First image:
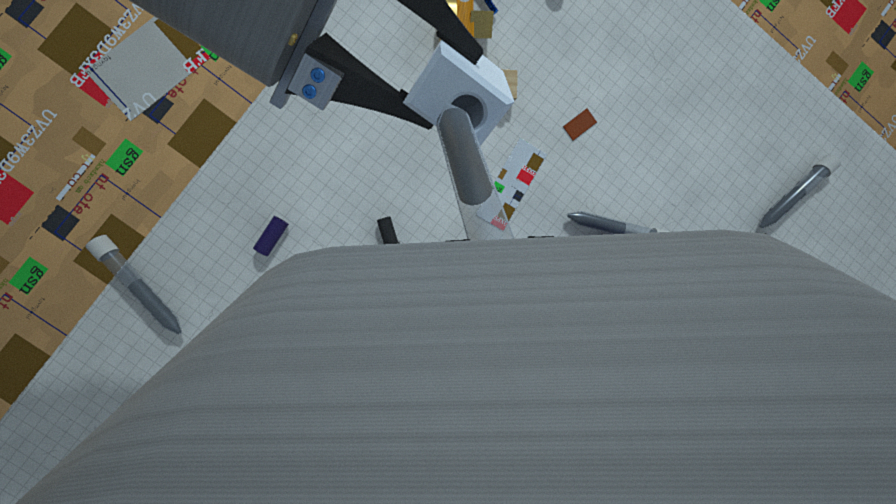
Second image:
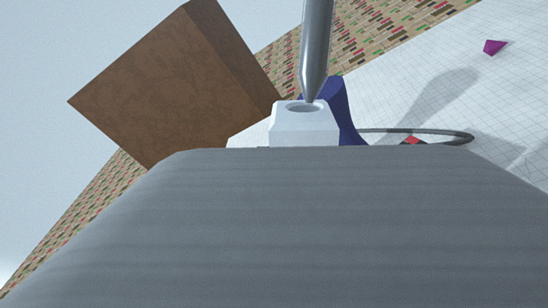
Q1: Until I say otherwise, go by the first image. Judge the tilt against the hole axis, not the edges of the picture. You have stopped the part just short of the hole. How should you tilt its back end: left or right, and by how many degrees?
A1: Left, 12°

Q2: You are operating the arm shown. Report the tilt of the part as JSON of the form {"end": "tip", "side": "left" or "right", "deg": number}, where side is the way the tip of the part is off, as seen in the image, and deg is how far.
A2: {"end": "tip", "side": "left", "deg": 12}

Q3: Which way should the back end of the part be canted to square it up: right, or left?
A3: It should be canted left.

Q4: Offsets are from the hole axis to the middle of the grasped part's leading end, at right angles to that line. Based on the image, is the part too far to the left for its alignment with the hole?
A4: Yes

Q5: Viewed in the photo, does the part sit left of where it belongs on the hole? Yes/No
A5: Yes

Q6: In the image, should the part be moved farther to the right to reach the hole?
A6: Yes

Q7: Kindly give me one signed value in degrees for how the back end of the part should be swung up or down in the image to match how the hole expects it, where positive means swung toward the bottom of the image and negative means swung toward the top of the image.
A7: -17°

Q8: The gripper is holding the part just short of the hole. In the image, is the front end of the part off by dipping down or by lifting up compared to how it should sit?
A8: up

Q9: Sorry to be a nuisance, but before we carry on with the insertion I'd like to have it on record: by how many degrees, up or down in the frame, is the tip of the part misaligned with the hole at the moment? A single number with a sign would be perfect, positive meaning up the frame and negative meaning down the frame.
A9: +17°

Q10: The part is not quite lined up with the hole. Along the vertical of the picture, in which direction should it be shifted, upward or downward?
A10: Downward

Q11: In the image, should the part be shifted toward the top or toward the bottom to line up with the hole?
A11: Toward the bottom

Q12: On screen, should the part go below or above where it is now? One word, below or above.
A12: below
